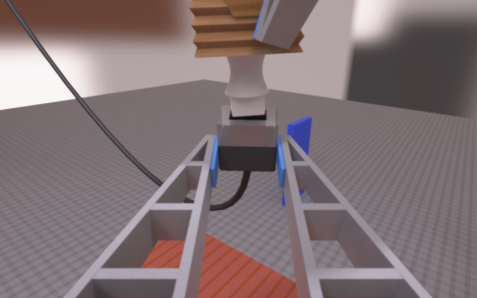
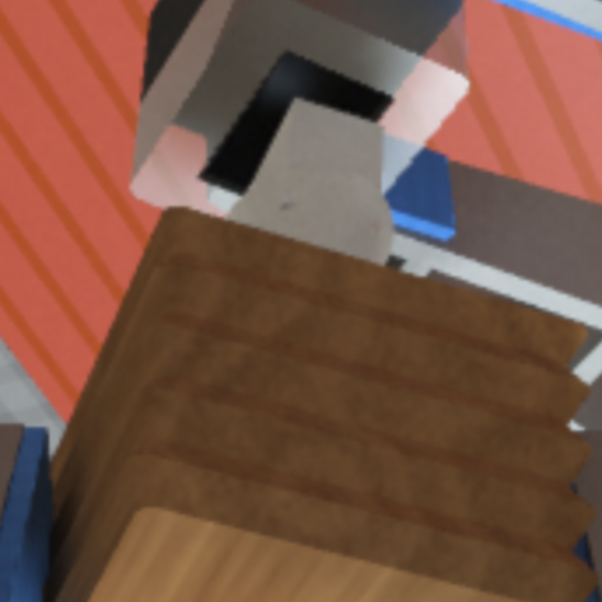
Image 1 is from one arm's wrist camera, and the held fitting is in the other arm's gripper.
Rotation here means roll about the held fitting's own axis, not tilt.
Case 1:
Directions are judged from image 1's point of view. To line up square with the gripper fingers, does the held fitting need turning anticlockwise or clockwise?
Anticlockwise
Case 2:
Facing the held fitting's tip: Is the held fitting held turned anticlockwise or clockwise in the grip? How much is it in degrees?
Anticlockwise, 20°
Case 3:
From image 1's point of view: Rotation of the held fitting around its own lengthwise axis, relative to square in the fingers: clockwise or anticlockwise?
Clockwise
